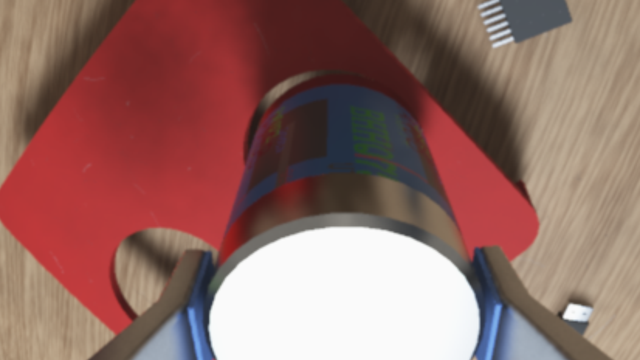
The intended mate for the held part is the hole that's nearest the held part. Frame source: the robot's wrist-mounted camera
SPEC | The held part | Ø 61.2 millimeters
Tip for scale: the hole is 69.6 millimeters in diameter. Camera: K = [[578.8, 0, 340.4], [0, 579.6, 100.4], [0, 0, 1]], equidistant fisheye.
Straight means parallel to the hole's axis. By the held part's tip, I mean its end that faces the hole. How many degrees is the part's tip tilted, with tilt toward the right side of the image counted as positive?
-8.5°
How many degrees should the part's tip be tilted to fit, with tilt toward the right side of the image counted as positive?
8.5°
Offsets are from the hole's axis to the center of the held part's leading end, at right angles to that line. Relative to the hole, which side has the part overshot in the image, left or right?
Right
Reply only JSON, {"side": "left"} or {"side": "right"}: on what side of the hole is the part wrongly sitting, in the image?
{"side": "right"}
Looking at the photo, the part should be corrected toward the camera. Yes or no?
No
